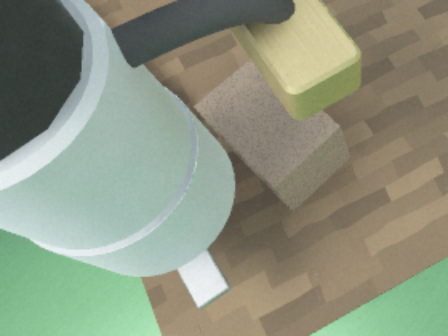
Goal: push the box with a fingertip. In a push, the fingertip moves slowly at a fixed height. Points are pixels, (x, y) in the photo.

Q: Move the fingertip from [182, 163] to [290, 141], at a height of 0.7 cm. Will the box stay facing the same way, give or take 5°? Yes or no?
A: No
